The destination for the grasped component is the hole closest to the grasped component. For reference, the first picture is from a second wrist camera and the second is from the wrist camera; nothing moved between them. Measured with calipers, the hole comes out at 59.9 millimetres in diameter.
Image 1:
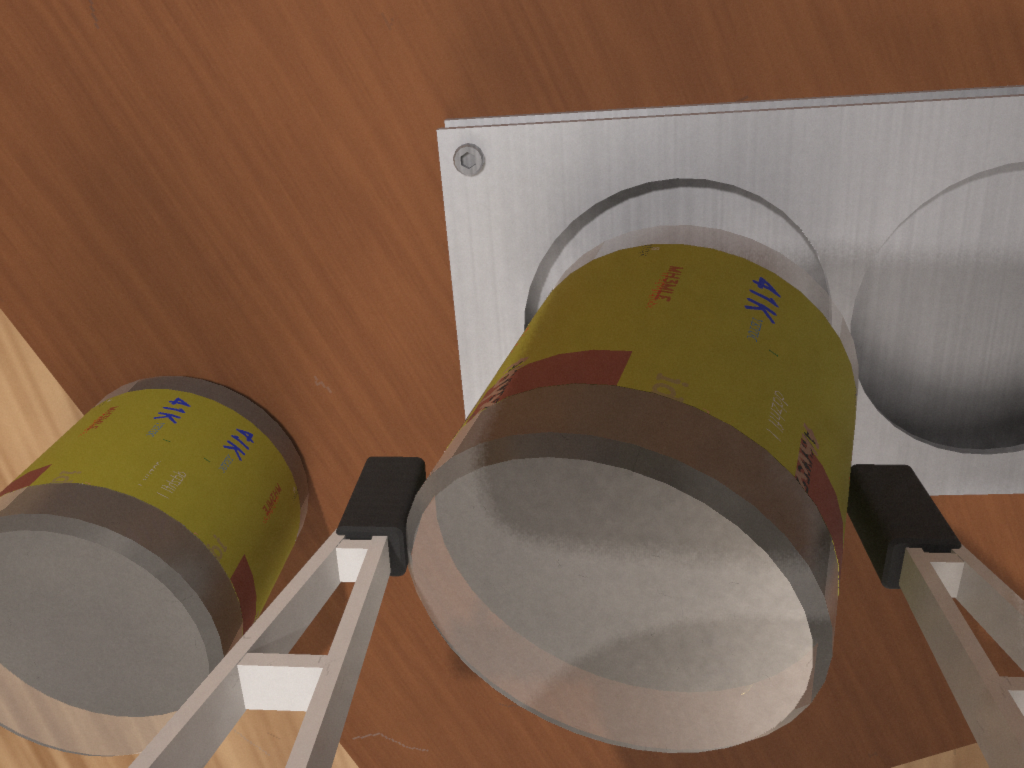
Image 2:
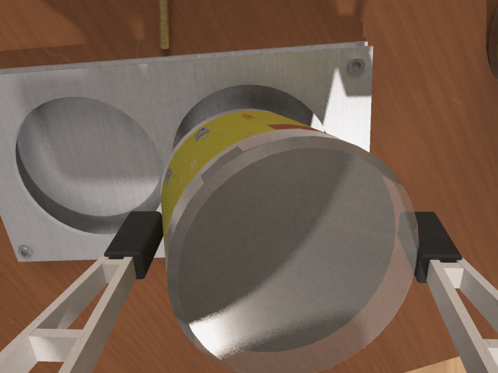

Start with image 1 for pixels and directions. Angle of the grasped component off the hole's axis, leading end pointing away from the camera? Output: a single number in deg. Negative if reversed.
-5
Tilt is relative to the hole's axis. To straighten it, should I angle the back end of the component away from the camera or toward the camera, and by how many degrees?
Toward the camera, 5 degrees
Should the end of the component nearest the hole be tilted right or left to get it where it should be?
left
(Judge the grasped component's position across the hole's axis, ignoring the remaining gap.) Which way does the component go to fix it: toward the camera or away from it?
Away from the camera, 1.1 mm.
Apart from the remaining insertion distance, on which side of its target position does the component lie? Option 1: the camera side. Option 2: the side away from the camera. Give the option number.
1
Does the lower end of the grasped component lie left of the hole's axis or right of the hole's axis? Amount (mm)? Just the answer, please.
1.0 mm right
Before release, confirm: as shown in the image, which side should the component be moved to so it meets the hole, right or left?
Left
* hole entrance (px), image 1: (675, 330)
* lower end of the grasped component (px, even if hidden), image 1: (690, 365)
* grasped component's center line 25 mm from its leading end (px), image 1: (659, 452)
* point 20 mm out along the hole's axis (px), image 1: (686, 372)
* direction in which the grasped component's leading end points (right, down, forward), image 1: [0.35, -0.55, 0.76]
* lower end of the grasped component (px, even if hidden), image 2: (245, 191)
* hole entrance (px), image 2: (250, 164)
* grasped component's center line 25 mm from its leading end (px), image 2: (263, 216)
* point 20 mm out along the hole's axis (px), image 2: (246, 188)
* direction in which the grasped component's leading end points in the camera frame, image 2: [-0.22, -0.25, 0.94]
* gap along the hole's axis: 20.0 mm
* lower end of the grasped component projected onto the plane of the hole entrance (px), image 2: (249, 167)
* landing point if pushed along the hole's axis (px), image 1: (679, 323)
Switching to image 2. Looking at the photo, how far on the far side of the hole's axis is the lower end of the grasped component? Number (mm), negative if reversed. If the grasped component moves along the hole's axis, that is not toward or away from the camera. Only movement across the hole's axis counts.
+1.4
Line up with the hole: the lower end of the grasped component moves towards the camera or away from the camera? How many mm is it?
1.4 mm towards
